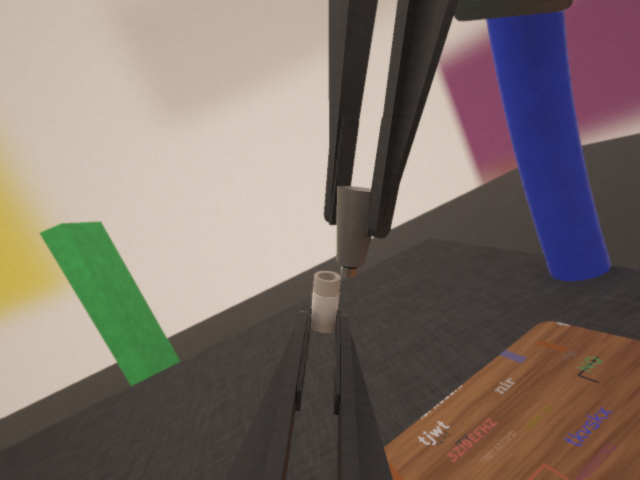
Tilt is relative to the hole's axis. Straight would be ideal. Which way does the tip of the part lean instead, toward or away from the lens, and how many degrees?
Toward the lens, 3°
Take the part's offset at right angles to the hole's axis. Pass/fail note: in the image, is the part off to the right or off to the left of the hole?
Off to the right
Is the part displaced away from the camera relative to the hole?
Yes
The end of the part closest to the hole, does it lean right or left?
It leans left.
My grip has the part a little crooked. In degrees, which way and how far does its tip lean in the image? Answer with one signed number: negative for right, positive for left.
2°
